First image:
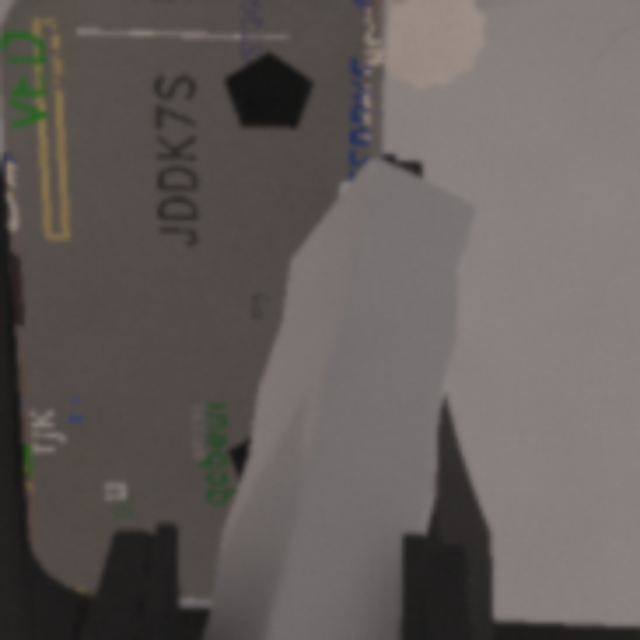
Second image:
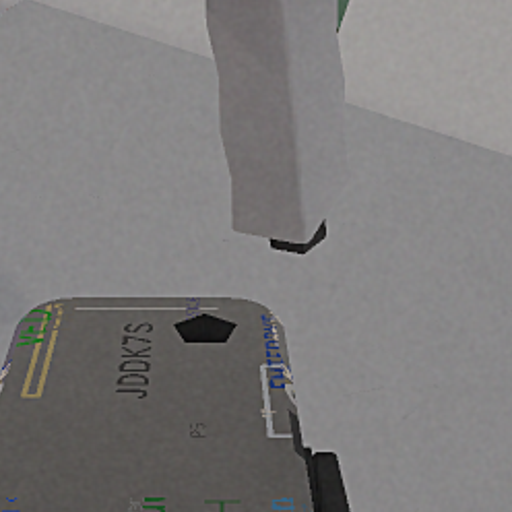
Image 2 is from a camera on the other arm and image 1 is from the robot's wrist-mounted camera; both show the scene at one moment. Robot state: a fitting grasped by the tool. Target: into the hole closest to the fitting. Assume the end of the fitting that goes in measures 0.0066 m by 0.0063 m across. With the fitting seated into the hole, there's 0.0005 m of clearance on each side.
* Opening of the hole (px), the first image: [269, 93]
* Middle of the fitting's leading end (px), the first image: [391, 190]
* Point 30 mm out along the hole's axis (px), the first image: [236, 302]
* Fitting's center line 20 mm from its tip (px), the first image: [350, 390]
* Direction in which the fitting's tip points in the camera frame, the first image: [0.17, -0.58, 0.80]
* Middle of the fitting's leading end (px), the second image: [296, 238]
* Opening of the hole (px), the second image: [205, 329]
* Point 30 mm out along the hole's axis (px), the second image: [205, 88]
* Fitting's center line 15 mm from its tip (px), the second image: [286, 127]
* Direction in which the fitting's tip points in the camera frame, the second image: [0.12, 0.88, 0.46]
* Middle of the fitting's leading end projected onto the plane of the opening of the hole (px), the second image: [294, 334]
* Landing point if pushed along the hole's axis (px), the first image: [393, 112]
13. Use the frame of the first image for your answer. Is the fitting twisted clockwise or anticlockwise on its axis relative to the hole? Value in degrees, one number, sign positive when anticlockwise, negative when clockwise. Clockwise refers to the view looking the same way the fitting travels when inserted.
-27
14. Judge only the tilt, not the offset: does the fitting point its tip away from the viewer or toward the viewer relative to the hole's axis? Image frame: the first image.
Toward
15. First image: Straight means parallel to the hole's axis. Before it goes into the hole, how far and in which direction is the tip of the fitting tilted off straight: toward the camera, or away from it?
13° toward the camera
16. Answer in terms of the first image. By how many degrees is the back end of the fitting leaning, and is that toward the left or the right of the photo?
6°, toward the left.
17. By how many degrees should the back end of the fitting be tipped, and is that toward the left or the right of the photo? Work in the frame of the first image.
6°, toward the right.
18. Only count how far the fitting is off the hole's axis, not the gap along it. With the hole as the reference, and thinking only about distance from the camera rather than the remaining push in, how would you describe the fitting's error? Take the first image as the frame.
Further from the camera than the target
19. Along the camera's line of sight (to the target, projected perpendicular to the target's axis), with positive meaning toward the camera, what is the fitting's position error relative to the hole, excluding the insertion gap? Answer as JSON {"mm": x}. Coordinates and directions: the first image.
{"mm": -1}
